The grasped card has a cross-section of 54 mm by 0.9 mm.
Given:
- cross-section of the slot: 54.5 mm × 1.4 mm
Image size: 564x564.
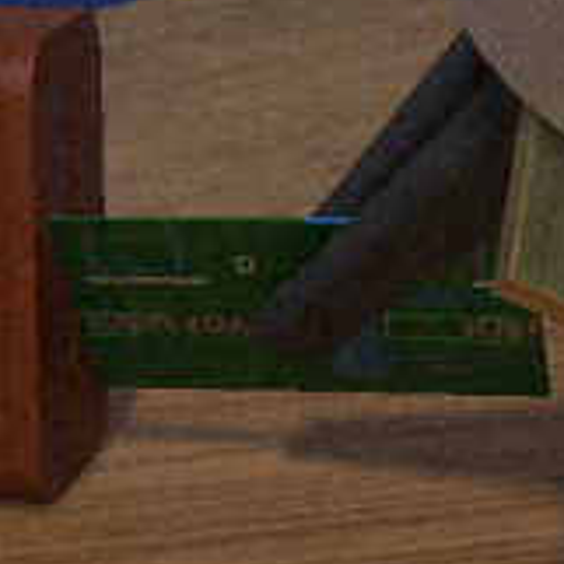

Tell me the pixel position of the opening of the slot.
[71, 264]
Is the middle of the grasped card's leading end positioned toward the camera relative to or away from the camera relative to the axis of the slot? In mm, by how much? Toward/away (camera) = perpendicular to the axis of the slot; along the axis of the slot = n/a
Can't tell exactly from this view: probably between 5.0 mm toward and 5.0 mm away. A closer look or another angle would help.
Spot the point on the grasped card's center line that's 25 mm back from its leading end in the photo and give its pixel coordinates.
[205, 306]
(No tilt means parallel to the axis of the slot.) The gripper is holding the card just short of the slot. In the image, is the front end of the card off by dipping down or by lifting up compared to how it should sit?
down
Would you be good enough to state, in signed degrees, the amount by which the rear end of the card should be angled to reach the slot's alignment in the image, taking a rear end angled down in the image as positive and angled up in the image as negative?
+2.7°
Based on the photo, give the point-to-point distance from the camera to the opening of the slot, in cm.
60.0 cm
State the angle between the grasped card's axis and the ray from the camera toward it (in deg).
77.1
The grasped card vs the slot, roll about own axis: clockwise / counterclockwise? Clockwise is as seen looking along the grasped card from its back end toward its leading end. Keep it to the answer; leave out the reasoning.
counterclockwise
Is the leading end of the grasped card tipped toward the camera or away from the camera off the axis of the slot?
toward
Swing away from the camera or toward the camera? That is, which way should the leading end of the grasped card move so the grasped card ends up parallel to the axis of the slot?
away
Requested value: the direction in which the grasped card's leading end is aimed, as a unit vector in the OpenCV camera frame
[-0.95, 0.03, 0.30]
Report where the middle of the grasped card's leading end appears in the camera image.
[74, 304]
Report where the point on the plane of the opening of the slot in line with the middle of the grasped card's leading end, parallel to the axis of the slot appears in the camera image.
[71, 304]
